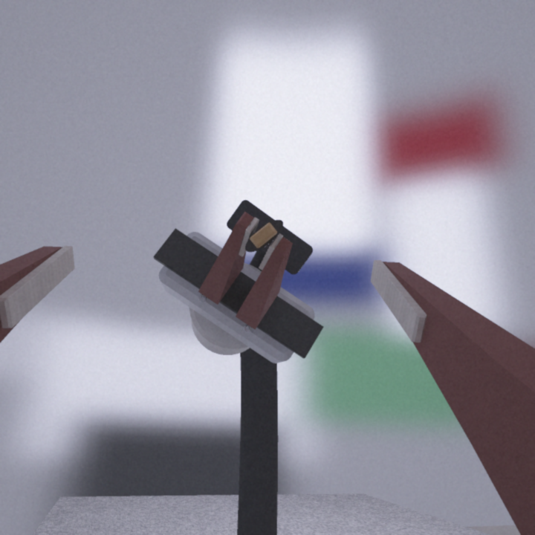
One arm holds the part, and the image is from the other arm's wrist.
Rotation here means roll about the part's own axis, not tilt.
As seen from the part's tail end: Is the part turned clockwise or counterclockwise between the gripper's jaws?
counterclockwise

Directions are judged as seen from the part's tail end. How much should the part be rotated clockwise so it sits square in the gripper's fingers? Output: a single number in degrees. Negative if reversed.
+18

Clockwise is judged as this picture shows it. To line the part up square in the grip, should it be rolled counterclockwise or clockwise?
counterclockwise

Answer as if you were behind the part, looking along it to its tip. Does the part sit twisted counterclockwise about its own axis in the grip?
yes
